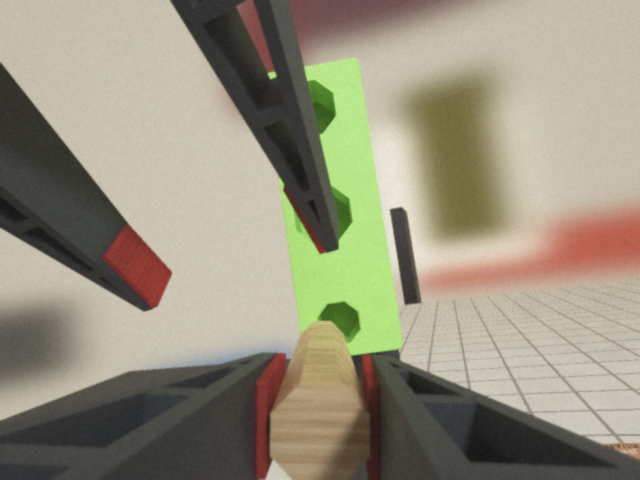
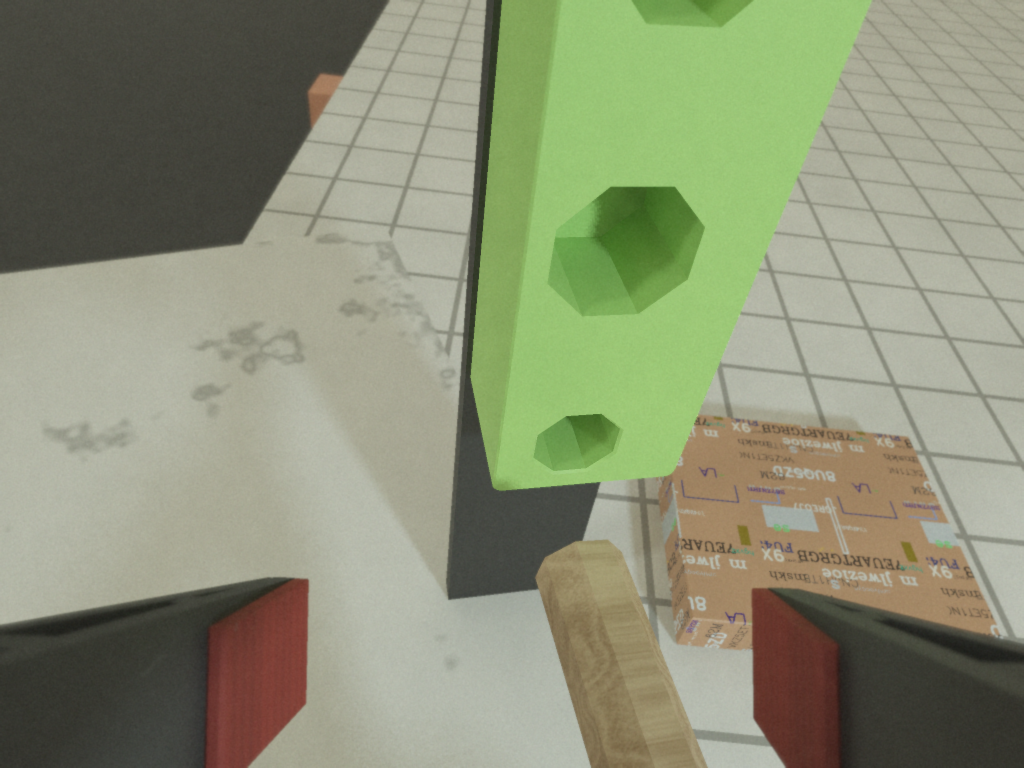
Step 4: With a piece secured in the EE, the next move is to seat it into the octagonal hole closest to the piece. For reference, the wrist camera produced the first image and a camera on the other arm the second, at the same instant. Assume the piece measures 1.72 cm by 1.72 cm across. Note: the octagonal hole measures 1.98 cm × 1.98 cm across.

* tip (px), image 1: [322, 342]
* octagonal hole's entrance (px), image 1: [338, 323]
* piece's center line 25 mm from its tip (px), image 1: [321, 355]
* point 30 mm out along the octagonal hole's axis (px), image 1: [338, 334]
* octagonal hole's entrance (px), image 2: [577, 445]
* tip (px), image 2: [578, 564]
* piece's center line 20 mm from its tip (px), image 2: [610, 657]
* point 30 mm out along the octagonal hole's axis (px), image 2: [612, 556]
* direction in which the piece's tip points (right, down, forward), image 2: [-0.23, -0.69, 0.68]
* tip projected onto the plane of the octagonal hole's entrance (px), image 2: [547, 454]
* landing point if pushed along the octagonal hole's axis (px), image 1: [325, 330]
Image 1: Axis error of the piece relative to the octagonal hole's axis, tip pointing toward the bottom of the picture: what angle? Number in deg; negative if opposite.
1.1
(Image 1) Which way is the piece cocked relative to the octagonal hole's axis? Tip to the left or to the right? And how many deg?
2.9° left
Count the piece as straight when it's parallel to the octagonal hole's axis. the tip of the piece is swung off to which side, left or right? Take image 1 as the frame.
left
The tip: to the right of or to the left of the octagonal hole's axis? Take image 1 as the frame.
left
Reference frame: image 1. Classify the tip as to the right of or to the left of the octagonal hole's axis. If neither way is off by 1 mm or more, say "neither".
left
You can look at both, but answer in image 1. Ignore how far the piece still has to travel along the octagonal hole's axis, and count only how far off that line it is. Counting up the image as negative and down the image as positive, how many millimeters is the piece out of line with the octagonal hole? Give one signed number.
+3.3 mm
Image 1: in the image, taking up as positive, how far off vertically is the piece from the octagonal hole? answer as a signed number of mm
-3.3 mm
